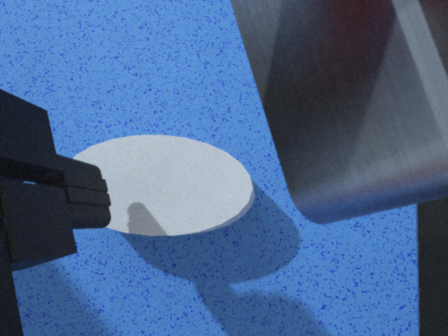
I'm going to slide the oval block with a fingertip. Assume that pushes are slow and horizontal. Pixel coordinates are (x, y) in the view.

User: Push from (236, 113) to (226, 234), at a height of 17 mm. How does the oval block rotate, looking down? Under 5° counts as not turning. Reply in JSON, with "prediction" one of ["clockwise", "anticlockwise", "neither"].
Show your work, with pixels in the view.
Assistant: In the view, it goes mostly down.
The center of mass is at (165, 187).
The push's line passes right of the center of mass.
Pushing down, right of the center of mass, turns it clockwise.
Answer: {"prediction": "clockwise"}
